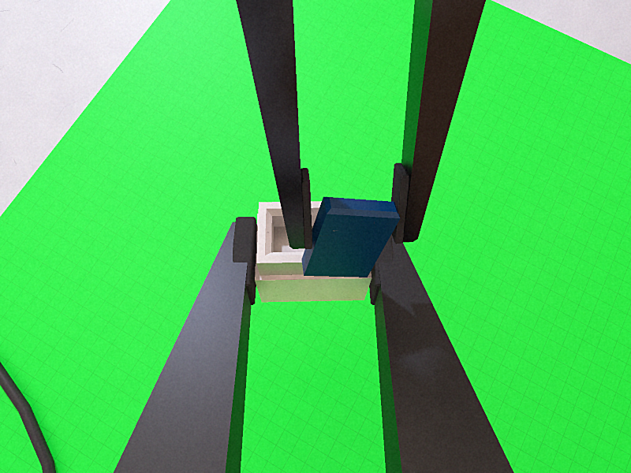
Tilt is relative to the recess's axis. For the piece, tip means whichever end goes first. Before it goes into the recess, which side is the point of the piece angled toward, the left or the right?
It's angled toward the left.
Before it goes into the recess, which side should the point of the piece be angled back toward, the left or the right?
It should be angled back toward the right.
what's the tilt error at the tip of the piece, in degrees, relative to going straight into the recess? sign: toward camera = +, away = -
+15.1°
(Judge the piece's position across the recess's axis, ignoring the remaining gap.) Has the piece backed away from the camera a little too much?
No
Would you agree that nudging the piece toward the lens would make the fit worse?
Yes
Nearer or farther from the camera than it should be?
nearer
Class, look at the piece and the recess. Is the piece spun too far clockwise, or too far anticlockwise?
anticlockwise
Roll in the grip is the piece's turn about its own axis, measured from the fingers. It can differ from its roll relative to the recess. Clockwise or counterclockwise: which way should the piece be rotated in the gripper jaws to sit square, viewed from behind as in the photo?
Clockwise
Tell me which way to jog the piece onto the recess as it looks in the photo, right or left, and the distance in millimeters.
Left, 6.5 millimeters
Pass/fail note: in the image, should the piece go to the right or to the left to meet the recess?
To the left
